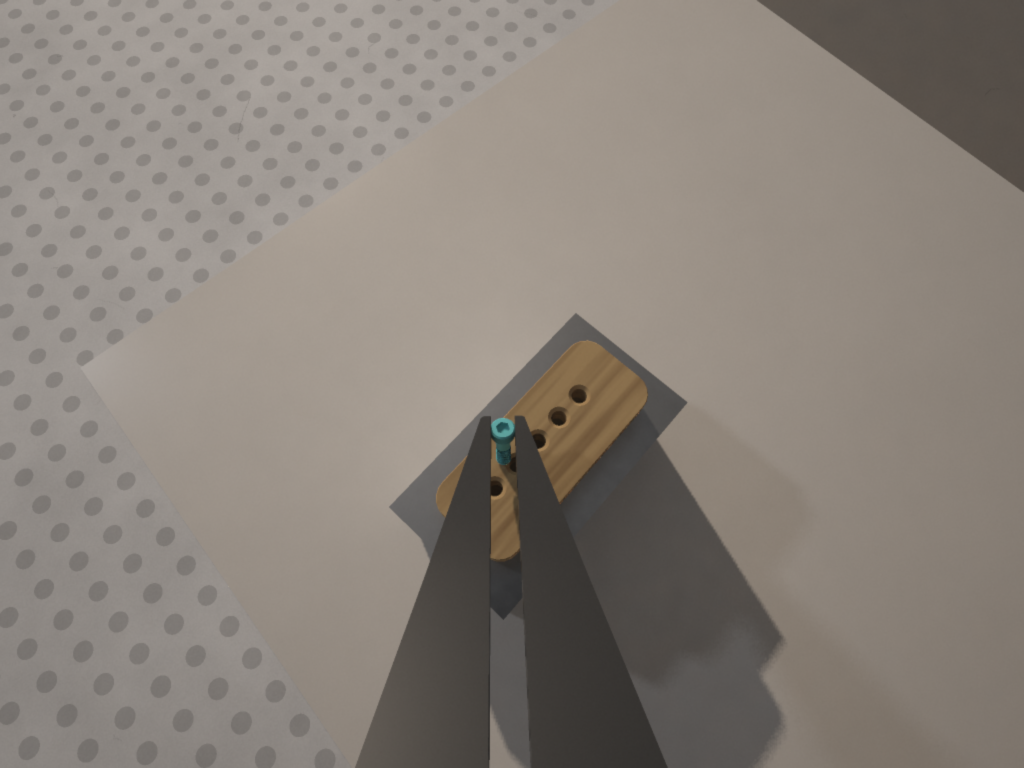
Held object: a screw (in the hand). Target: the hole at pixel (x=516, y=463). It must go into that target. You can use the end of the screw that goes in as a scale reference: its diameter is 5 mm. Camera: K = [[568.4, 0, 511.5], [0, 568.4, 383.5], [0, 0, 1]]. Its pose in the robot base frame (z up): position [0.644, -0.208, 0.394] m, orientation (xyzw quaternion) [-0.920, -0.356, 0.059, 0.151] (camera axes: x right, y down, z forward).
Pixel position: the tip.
(503, 458)
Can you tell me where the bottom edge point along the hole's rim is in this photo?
(516, 471)
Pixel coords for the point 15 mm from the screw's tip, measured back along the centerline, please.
(503, 435)
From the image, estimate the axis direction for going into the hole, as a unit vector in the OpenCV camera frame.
[0.00, 0.32, 0.95]
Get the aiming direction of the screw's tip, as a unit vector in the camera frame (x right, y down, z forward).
[0.00, 0.59, 0.81]
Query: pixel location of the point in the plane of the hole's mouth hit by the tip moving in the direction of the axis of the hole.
(503, 459)
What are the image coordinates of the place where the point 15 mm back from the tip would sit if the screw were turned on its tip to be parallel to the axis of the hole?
(502, 449)
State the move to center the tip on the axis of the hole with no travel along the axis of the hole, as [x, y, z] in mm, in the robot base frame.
[4.3, 1.9, 0.0]
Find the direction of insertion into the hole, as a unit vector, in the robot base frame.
[0.00, 0.00, -1.00]
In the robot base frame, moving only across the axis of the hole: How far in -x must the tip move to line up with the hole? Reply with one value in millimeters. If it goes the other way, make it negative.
-4.3
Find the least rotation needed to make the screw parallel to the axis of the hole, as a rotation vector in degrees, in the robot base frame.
[13, 12, 0]
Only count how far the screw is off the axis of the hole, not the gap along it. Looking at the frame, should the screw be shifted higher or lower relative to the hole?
Lower
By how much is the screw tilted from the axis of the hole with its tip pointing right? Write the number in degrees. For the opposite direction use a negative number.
0
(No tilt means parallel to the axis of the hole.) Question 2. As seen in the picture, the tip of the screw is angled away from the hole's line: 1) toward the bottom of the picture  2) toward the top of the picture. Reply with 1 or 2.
1
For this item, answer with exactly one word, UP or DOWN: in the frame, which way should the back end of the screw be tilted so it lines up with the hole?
DOWN
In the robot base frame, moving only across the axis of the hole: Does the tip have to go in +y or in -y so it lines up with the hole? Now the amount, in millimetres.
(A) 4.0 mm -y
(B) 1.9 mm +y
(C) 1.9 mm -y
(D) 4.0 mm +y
B
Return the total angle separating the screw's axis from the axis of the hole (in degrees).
18°
